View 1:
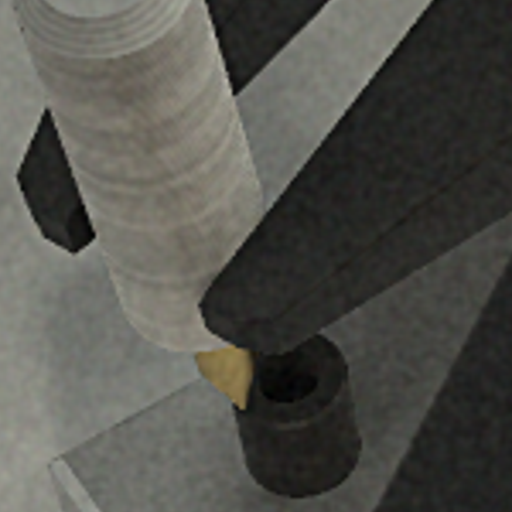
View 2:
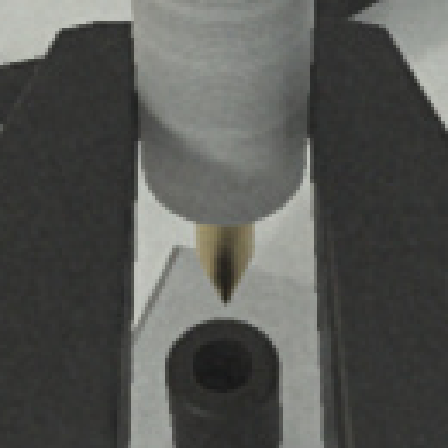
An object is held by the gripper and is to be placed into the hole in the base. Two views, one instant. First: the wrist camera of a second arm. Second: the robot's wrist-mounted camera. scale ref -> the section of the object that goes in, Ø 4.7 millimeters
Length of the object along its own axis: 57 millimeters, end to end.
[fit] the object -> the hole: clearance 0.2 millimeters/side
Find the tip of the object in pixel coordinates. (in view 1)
(242, 405)
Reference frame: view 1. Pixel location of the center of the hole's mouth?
(287, 375)
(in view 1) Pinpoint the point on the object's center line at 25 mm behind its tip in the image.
(184, 229)
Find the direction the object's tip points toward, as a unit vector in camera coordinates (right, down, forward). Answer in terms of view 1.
[0.04, 0.52, 0.85]
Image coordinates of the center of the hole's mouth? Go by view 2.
(222, 365)
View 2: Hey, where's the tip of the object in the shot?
(225, 301)
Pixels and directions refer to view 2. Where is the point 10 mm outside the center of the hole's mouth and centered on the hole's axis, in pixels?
(217, 297)
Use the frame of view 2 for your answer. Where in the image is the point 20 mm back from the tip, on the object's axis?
(223, 142)
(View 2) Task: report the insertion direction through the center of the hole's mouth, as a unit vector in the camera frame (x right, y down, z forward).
[0.02, 0.64, 0.77]
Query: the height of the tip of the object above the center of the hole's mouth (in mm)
1.9
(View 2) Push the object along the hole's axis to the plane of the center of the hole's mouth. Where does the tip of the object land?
(226, 313)
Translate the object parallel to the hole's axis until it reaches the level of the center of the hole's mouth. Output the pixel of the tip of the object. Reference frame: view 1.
(245, 418)
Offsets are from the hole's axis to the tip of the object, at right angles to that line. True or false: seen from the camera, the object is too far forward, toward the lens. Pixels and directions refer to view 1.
True
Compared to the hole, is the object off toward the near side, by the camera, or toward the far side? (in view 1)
Toward the near side, 3.1 mm.
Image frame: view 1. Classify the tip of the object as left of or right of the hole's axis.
Left
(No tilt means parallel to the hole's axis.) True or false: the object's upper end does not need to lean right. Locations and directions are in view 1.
false
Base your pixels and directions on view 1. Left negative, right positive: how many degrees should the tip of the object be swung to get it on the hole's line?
-3°
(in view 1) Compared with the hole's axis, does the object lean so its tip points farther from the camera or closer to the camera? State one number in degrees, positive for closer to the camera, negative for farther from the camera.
0
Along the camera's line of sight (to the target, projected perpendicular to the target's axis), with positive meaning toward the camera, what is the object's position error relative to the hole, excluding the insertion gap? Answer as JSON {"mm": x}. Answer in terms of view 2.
{"mm": -4.9}
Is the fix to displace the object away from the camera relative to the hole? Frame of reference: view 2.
No
